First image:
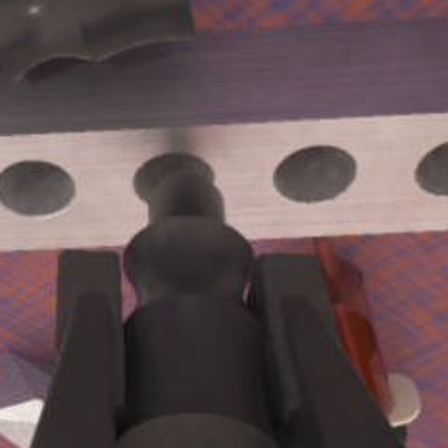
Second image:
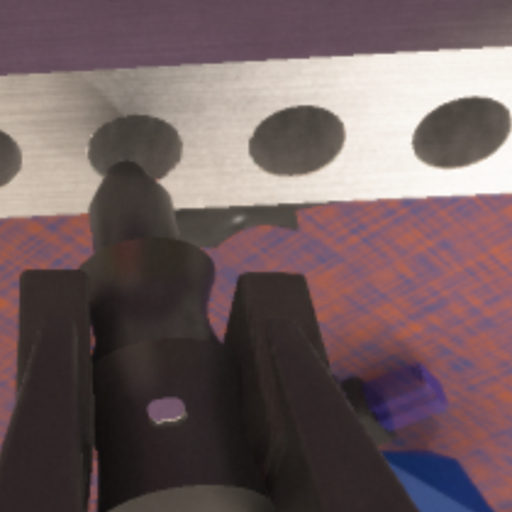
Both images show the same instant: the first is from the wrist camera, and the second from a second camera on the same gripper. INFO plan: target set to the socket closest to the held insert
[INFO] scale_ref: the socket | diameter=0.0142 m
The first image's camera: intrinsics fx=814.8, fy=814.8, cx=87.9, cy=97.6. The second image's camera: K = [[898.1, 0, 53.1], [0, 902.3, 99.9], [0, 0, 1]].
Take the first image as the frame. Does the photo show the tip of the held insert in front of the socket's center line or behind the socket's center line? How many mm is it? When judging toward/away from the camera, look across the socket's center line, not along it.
in front, 2.7 mm
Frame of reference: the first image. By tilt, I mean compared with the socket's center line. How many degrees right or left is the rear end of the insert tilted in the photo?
3.4° left.
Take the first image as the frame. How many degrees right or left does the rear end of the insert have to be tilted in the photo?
3.4° right.
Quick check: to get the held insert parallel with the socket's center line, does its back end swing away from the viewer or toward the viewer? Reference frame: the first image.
away
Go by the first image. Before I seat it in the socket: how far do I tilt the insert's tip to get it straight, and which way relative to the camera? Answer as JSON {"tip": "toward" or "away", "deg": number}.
{"tip": "toward", "deg": 4.8}
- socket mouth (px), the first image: (173, 183)
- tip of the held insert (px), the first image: (184, 177)
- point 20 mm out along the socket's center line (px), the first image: (184, 275)
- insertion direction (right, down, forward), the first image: [0.00, -0.63, 0.77]
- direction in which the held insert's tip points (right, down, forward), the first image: [0.07, -0.57, 0.82]
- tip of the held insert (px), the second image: (124, 173)
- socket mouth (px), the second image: (134, 151)
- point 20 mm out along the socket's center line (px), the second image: (145, 252)
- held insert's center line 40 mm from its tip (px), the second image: (167, 422)
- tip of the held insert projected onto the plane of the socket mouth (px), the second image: (123, 165)
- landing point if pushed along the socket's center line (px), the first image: (183, 170)
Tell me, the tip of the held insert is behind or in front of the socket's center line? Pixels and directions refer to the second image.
behind
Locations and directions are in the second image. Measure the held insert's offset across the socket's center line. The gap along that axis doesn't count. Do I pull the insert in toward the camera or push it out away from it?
Pull it in toward the camera, 2.8 mm.
